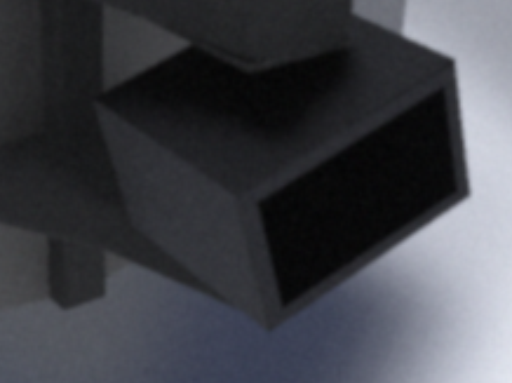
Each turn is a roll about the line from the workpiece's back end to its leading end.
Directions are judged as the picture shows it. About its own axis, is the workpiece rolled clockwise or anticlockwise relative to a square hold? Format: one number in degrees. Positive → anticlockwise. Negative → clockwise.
+16.8
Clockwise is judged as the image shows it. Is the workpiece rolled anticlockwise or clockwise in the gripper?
anticlockwise
